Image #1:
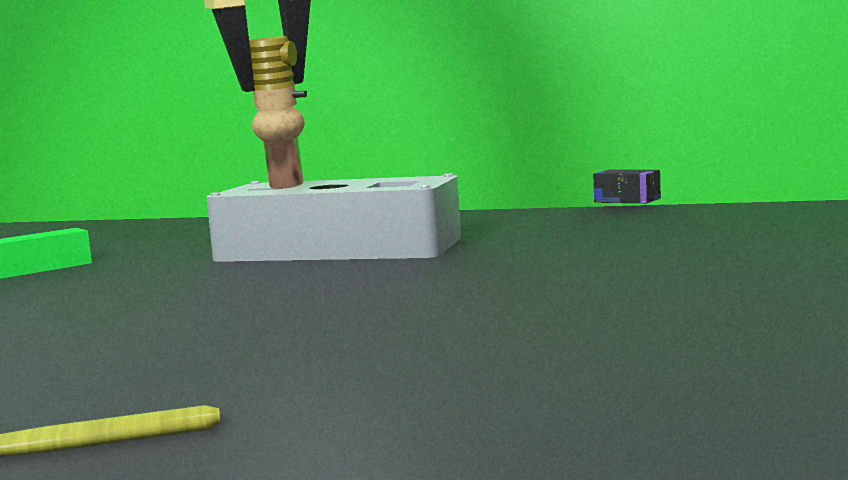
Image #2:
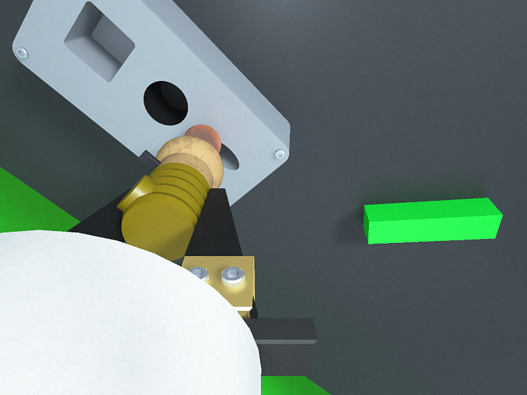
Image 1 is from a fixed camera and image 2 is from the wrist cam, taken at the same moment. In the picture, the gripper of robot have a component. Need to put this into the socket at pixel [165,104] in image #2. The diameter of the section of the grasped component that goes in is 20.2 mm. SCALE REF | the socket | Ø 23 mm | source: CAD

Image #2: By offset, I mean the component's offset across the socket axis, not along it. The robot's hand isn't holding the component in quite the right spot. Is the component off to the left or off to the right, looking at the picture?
It's off to the right.
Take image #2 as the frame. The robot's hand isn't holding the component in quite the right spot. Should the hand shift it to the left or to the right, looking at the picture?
It should shift it to the left.
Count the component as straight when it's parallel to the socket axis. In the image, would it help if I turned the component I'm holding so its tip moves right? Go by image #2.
Yes
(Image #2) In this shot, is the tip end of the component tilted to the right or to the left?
It's tilted to the left.
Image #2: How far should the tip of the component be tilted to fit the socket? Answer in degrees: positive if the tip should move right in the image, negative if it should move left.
+5°
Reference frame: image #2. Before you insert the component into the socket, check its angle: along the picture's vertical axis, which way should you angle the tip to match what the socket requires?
Up
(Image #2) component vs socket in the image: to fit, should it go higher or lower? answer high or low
high
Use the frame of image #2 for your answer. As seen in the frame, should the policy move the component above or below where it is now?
Above
